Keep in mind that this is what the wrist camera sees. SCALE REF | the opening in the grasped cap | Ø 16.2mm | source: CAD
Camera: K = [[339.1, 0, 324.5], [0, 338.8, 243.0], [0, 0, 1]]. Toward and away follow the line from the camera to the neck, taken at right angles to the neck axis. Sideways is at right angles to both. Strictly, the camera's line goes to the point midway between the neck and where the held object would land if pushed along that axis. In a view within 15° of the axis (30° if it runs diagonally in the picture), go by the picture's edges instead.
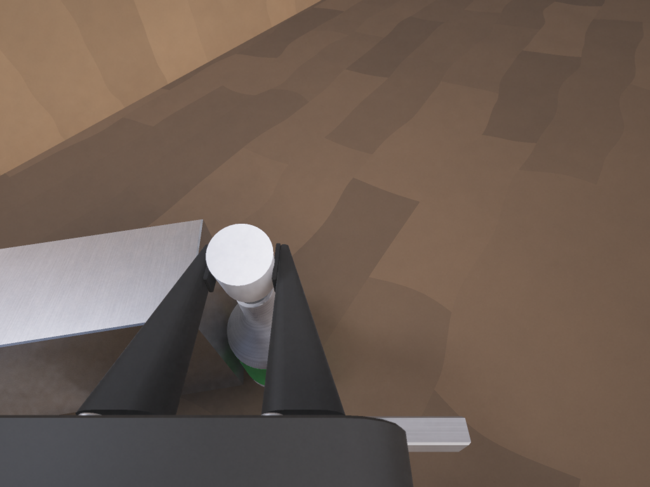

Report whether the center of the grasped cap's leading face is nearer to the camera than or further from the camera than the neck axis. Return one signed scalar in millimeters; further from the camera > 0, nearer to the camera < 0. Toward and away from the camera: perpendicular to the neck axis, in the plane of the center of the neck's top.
-2.0
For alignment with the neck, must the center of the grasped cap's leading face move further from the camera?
Yes
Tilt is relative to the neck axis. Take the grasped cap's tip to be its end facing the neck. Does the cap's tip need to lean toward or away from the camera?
It needs to lean toward the camera.
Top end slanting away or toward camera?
toward
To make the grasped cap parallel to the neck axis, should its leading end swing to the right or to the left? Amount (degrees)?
0°
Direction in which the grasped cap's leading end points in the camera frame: [-0.08, 0.37, 0.92]
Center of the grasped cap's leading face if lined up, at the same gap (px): [246, 272]
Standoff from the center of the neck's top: 12.3 mm
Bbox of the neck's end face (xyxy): [234, 274, 273, 307]
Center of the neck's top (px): [253, 290]
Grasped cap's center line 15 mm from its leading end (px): [243, 262]
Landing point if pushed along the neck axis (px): [256, 293]
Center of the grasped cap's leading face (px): [249, 275]
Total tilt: 20°
